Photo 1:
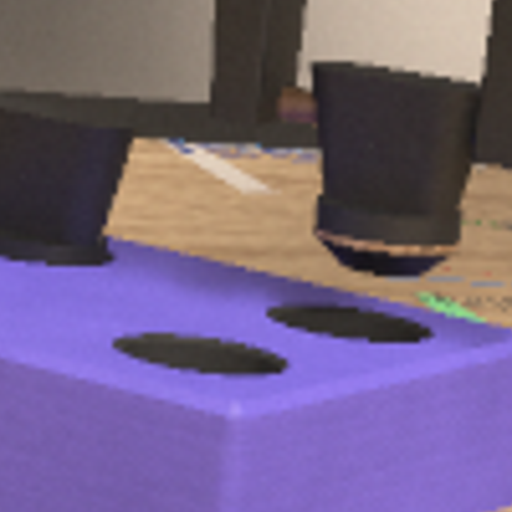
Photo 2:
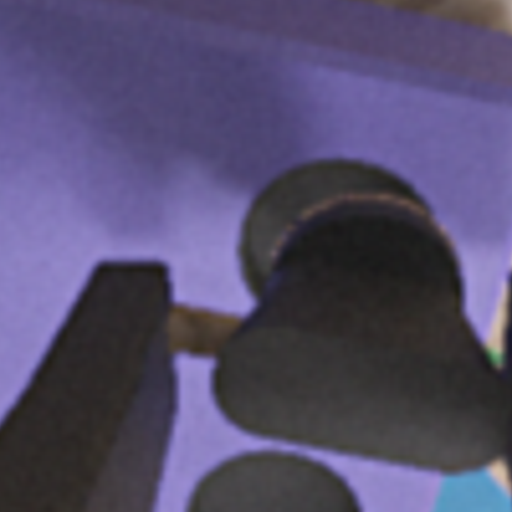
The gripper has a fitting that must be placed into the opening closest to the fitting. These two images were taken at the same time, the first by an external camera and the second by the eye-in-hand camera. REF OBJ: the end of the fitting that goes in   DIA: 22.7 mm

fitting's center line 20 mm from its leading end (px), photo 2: (366, 348)
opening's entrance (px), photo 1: (349, 323)
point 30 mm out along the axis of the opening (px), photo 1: (372, 137)
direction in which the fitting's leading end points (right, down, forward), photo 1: [-0.08, 0.99, 0.14]
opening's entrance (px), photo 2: (339, 254)
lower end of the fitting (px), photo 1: (382, 269)
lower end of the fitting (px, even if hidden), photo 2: (366, 266)
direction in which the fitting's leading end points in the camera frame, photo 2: [0.05, -0.50, 0.86]
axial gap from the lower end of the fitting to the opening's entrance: 9.0 mm
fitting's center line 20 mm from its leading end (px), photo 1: (396, 144)
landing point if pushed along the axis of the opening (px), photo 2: (366, 235)
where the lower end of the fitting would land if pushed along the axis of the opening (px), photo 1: (375, 324)
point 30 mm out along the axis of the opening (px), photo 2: (336, 375)
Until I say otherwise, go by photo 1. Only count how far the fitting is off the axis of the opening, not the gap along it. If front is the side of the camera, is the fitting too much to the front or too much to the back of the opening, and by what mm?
Too much to the back, 1.7 mm.
